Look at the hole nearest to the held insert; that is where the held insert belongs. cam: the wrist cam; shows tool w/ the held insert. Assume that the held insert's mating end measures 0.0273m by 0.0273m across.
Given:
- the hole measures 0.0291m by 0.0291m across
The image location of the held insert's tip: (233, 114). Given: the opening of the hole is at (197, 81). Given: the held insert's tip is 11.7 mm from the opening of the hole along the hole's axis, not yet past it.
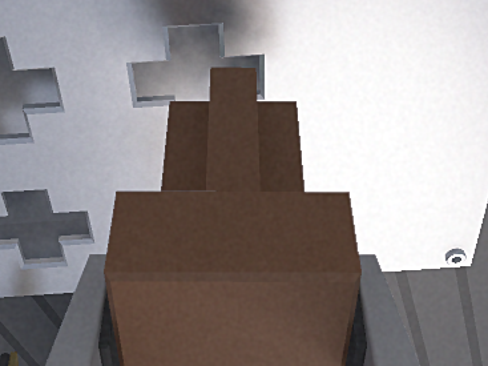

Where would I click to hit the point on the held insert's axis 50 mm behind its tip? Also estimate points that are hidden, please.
(232, 302)

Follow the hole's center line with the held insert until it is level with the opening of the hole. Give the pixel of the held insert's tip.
(230, 81)

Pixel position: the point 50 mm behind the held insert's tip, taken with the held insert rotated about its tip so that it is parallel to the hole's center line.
(250, 300)

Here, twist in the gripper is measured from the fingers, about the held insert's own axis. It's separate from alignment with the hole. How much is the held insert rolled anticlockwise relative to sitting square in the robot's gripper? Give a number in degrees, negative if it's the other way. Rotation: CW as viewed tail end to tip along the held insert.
-0.1

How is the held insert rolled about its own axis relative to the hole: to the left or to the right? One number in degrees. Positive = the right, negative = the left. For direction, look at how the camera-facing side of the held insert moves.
1.9

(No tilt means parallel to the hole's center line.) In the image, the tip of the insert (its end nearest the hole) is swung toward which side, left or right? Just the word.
right

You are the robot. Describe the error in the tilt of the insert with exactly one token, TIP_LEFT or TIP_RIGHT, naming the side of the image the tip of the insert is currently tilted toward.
TIP_RIGHT

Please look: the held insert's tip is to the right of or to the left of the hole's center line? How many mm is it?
Right, 7.6 mm

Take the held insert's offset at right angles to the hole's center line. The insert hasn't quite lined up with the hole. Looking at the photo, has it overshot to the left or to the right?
It has overshot to the right.

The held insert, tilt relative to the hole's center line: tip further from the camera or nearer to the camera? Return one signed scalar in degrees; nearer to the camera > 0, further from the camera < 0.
0.2

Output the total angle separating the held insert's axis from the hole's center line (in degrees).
3.5 degrees
